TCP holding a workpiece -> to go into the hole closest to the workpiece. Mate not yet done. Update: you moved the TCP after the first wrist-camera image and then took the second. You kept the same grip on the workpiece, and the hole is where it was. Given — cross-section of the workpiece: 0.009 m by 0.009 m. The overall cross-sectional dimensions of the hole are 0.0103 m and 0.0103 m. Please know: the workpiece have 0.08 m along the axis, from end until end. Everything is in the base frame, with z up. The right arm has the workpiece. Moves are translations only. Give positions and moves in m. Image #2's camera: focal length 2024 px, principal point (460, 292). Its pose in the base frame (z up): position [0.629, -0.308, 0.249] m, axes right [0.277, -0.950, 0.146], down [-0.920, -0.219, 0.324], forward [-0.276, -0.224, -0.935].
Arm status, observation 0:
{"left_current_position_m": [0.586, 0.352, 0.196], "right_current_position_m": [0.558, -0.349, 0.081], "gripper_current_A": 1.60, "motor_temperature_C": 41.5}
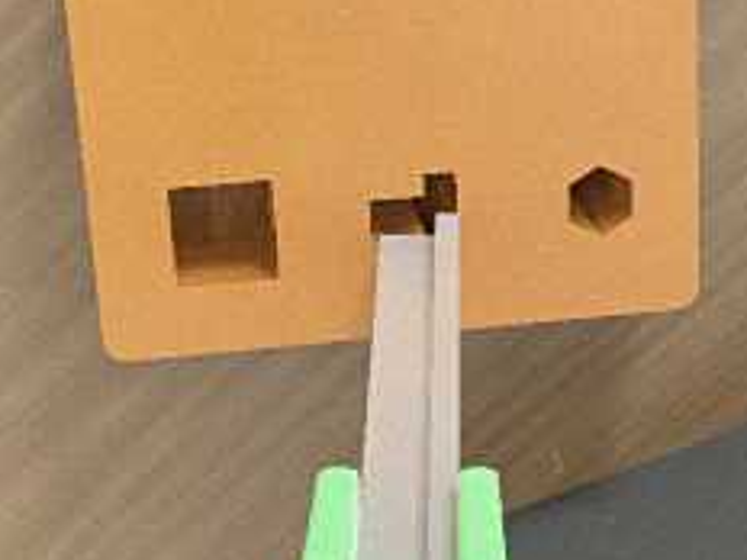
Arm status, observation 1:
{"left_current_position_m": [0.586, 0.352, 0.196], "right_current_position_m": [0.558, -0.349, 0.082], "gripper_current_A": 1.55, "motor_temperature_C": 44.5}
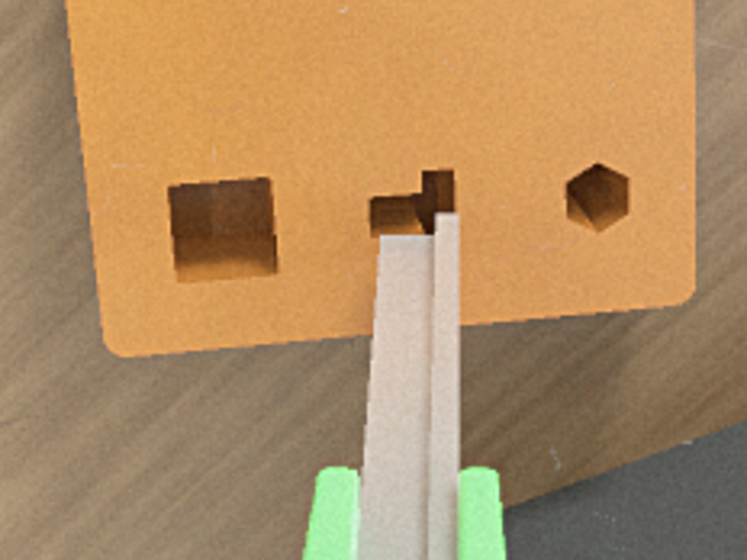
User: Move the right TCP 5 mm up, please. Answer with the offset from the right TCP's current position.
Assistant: [0.000, 0.000, 0.005]

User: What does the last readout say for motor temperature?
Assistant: 44.5 C
